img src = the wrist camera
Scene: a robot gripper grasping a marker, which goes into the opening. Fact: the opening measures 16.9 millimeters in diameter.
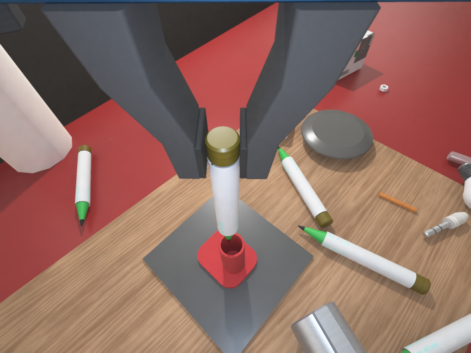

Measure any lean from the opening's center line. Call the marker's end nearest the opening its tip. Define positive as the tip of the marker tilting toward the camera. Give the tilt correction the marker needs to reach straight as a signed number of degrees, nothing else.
2
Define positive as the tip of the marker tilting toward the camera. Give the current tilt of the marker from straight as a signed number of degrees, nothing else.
-2
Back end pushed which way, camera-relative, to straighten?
Away from the camera.
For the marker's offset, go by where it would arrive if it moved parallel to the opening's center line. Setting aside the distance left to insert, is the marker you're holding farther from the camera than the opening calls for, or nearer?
Farther
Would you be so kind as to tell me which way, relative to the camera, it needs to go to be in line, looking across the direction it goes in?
Toward the camera
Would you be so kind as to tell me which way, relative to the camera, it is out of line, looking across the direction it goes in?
Away from the camera
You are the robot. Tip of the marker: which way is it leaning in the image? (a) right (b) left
b
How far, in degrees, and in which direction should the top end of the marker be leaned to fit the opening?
2° to the left
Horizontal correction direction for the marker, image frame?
right
